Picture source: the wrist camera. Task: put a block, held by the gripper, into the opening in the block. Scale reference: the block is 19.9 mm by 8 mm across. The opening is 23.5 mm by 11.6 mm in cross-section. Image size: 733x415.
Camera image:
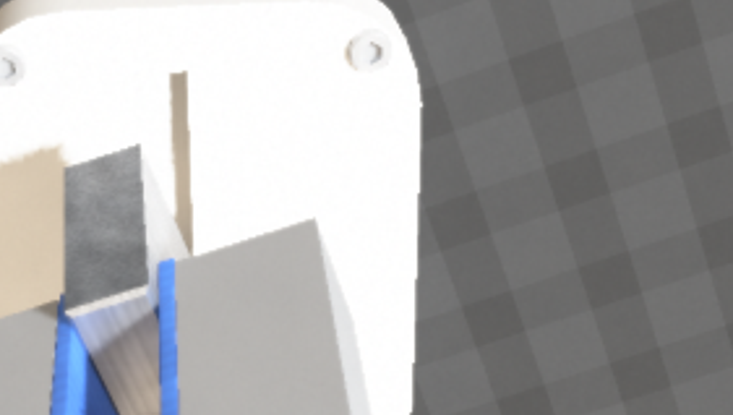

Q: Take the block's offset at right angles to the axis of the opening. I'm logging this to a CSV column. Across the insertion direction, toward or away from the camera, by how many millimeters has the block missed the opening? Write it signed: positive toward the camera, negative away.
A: 1.0
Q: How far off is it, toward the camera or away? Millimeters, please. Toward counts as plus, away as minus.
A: +1.0 mm
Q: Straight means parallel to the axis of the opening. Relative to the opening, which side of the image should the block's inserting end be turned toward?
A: Right
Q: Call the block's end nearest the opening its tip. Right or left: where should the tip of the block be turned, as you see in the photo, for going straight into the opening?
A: right
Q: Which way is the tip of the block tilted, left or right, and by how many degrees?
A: Left, 2 degrees
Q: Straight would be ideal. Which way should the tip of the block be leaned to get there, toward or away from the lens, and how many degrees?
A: Away from the lens, 7°
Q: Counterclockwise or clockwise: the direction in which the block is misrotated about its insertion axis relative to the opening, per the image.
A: counterclockwise
